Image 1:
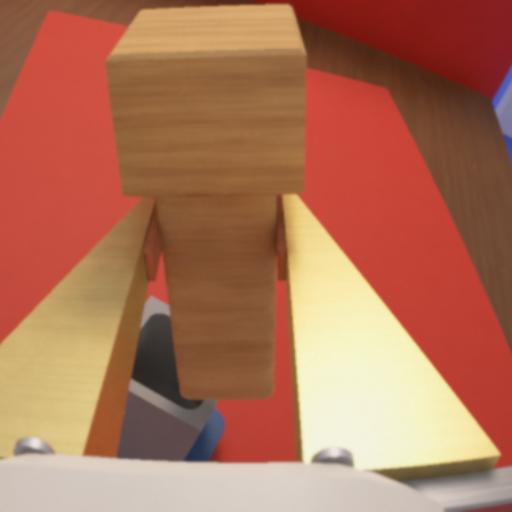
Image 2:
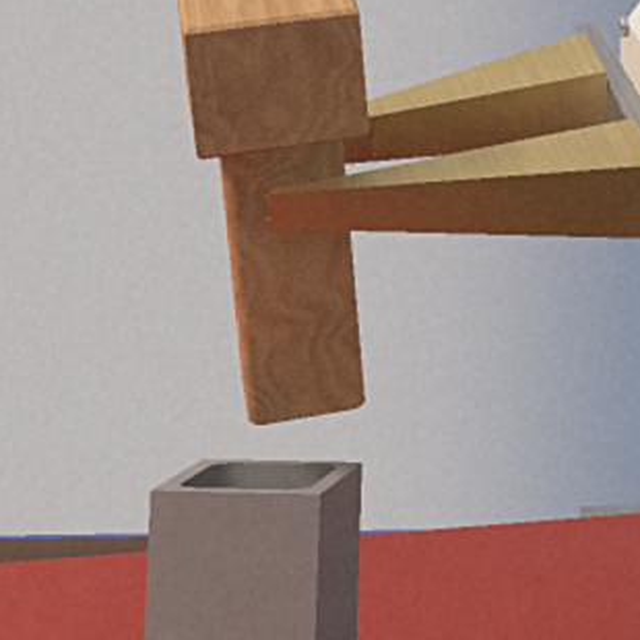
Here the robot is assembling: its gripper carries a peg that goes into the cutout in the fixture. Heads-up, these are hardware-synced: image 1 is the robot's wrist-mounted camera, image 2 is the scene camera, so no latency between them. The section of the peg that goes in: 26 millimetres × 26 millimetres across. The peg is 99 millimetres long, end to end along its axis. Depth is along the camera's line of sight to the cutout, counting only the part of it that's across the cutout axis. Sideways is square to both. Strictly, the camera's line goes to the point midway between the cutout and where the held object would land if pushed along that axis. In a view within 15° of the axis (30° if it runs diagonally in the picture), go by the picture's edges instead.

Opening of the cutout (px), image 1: (174, 359)
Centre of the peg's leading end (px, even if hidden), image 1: (228, 367)
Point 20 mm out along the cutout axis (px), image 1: (189, 323)
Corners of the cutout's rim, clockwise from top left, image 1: (155, 308), (232, 350), (195, 415), (111, 367)
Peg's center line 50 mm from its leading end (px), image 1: (220, 225)
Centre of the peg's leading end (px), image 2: (303, 391)
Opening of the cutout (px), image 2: (259, 475)
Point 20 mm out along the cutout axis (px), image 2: (263, 386)
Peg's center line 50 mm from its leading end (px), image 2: (284, 194)
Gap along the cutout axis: 16.4 mm
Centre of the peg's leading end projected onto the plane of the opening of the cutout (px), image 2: (300, 462)
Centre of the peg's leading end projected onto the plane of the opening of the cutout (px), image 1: (212, 394)
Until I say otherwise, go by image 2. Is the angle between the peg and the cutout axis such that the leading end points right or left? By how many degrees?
Right, 7°
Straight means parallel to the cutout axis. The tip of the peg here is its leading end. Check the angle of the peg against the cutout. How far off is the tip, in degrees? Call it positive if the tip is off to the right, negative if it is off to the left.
+7°
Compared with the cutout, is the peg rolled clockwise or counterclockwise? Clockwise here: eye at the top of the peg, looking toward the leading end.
Counterclockwise
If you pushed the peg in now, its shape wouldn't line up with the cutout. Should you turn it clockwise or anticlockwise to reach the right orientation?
Turn it clockwise.
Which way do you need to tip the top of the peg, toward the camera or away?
away
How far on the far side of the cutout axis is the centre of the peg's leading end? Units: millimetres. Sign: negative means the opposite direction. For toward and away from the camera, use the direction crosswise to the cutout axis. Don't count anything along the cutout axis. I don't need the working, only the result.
+14.2
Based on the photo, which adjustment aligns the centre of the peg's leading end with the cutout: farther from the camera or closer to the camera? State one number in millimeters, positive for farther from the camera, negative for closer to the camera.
-14.2
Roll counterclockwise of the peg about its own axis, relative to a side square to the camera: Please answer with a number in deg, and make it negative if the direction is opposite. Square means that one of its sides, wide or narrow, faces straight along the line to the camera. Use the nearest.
+3
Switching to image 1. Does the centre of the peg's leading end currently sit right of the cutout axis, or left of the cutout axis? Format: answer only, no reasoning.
Right
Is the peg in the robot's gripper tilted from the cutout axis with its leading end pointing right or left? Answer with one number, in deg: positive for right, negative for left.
+21
